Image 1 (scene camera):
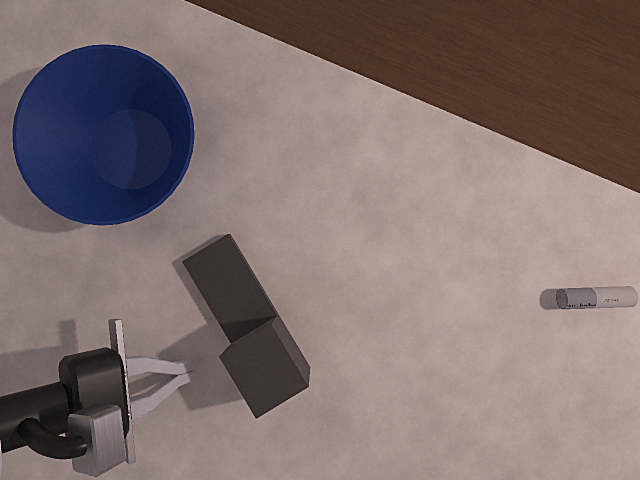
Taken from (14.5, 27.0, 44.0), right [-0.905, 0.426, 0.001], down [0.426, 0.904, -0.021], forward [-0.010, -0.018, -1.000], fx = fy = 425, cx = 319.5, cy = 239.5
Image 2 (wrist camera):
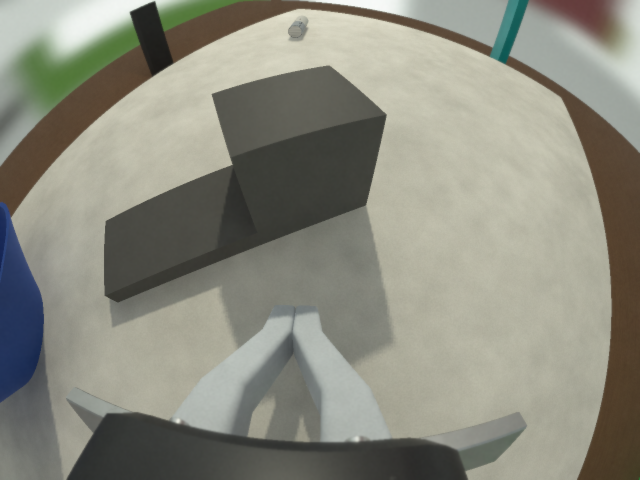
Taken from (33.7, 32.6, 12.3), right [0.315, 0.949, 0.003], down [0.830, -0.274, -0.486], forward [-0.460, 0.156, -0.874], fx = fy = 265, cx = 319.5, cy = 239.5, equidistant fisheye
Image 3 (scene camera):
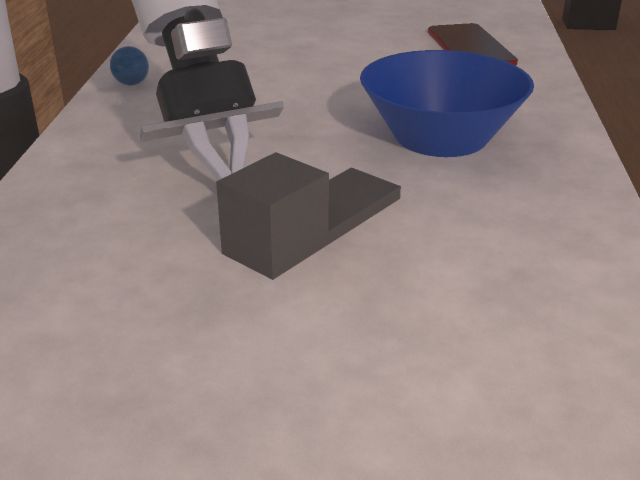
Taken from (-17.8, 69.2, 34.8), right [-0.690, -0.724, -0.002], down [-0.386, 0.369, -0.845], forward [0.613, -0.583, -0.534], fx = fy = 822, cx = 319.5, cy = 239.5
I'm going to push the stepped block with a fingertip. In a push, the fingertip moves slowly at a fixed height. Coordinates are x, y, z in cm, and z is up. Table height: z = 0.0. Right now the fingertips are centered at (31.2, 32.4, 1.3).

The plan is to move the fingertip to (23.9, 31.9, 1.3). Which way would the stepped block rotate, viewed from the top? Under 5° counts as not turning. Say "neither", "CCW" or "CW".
CW
